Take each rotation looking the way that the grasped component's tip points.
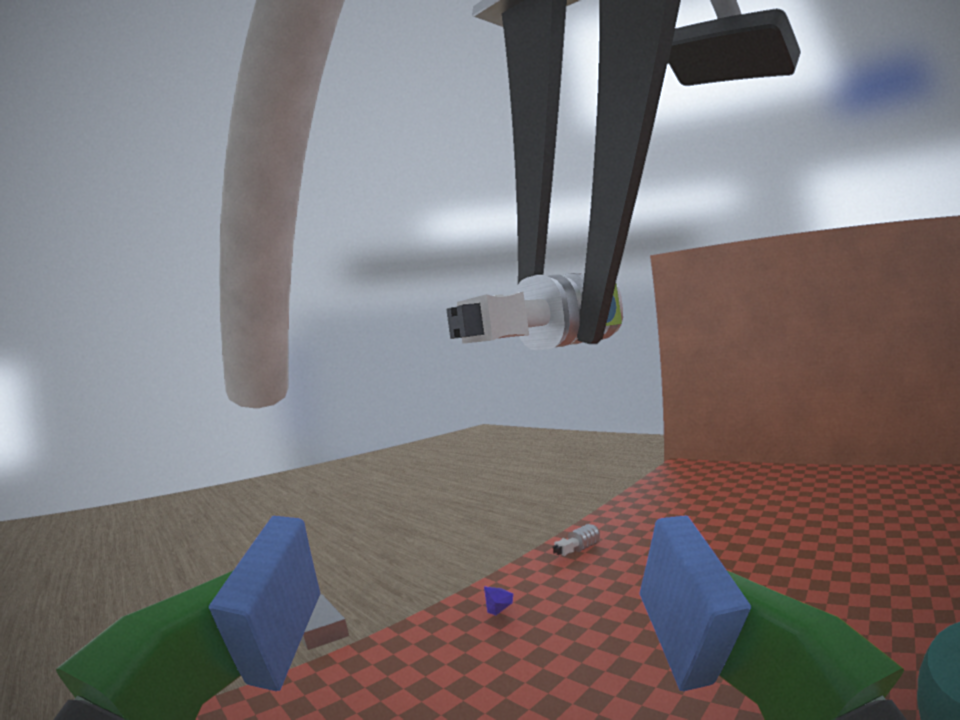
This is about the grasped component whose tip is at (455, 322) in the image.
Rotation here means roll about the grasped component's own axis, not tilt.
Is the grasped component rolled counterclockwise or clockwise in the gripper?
Clockwise
